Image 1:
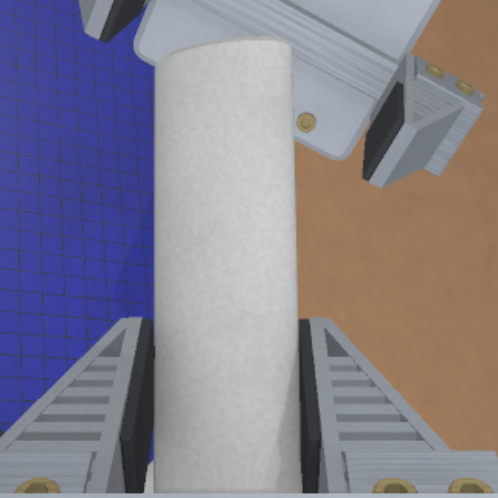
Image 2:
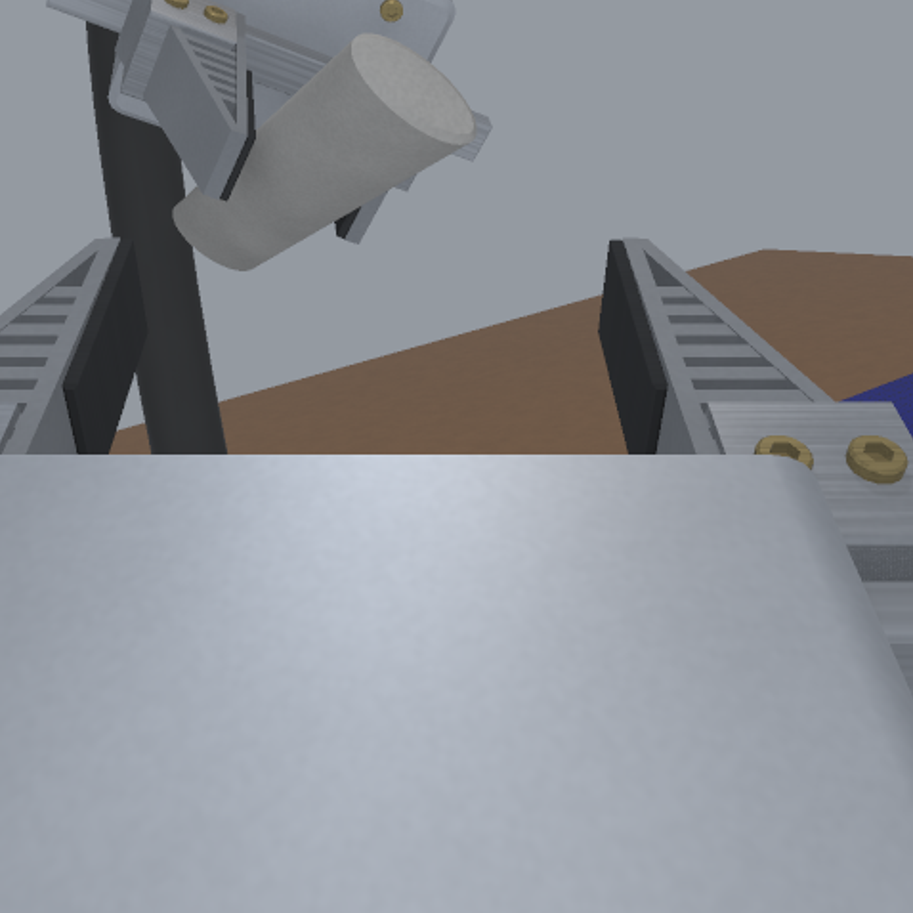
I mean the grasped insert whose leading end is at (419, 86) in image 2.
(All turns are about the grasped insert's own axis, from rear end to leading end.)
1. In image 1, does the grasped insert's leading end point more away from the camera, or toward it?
Away
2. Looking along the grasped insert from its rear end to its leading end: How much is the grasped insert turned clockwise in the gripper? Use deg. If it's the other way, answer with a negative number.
-20
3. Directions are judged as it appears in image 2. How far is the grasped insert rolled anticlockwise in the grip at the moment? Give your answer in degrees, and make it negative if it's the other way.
-20
